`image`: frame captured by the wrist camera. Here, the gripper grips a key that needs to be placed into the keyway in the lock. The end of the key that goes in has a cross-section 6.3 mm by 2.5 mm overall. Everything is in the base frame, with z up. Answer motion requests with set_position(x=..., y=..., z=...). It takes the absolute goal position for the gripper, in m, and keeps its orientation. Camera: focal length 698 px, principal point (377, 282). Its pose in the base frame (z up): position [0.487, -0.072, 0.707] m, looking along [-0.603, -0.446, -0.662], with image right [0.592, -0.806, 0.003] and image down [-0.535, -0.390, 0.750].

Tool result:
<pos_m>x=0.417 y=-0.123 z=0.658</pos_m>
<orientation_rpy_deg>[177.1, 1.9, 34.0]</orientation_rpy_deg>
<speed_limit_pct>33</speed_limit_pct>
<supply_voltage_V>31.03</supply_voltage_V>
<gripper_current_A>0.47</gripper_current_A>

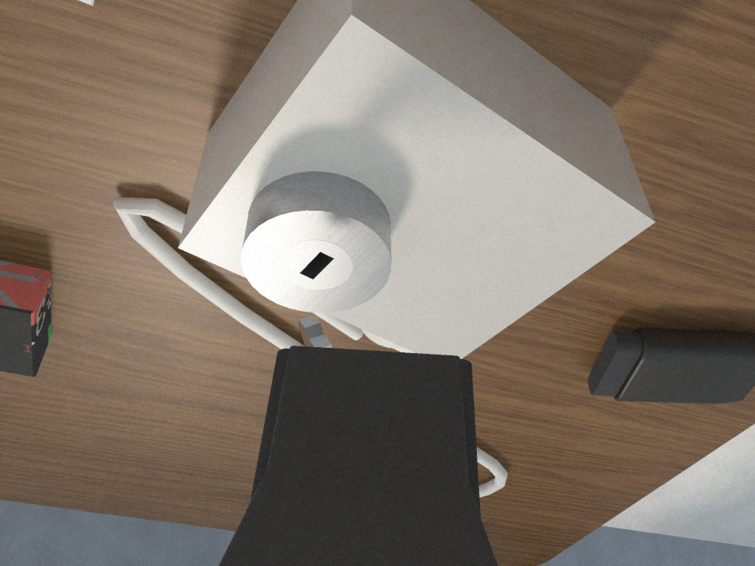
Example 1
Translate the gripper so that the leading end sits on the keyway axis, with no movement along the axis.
set_position(x=0.418, y=-0.124, z=0.658)
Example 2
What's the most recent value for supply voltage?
31.03 V
